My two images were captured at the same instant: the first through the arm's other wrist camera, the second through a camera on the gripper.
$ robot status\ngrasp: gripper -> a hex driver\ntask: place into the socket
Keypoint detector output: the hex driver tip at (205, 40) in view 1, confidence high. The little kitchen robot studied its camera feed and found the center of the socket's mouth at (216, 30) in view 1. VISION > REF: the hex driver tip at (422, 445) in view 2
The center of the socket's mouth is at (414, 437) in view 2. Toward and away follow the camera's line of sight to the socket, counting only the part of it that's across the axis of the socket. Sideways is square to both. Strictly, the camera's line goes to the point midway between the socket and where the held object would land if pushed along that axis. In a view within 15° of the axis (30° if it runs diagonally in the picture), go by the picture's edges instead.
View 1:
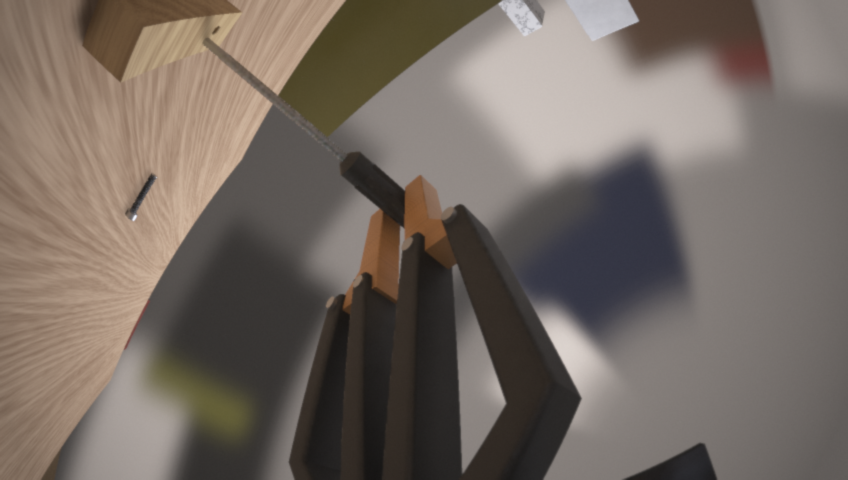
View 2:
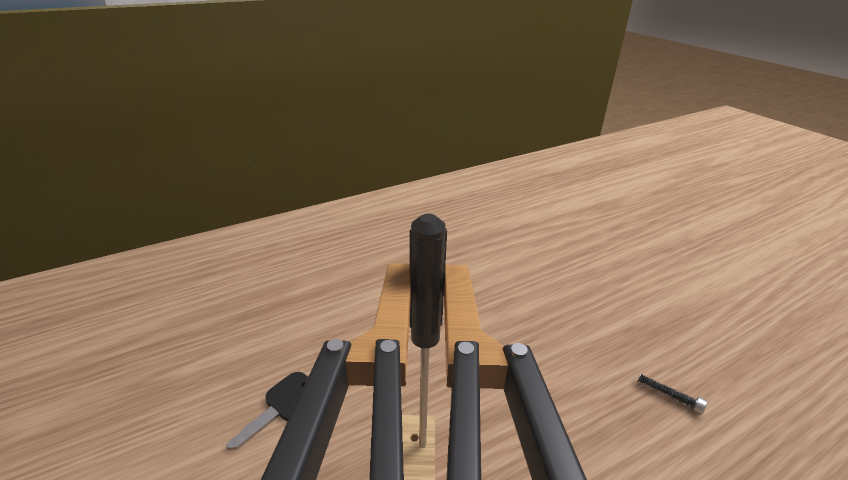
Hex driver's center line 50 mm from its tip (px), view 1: (302, 122)
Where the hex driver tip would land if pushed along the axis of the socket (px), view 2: (422, 445)

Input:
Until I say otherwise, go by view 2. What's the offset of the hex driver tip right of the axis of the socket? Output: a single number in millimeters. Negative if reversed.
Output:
4
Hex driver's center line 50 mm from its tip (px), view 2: (424, 377)

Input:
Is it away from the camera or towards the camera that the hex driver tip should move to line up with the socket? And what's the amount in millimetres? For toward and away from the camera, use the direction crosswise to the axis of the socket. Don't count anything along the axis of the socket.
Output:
Away, 4 mm

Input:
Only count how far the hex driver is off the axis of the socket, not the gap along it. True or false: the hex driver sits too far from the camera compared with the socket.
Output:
False
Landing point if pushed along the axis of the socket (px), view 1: (204, 40)
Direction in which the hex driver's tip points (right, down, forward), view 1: [-0.68, -0.57, -0.47]

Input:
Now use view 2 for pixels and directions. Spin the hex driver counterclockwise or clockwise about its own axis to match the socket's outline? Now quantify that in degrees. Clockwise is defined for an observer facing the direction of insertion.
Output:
Hard to tell from this view: probably between 18° clockwise and 18° counterclockwise. A closer look or another angle would help.
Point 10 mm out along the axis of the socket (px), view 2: (414, 425)

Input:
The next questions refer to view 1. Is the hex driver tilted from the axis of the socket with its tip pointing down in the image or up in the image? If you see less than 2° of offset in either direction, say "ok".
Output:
ok

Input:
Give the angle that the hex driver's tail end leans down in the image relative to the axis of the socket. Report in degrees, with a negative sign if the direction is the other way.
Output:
0

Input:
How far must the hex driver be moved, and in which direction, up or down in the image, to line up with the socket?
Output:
5 mm up
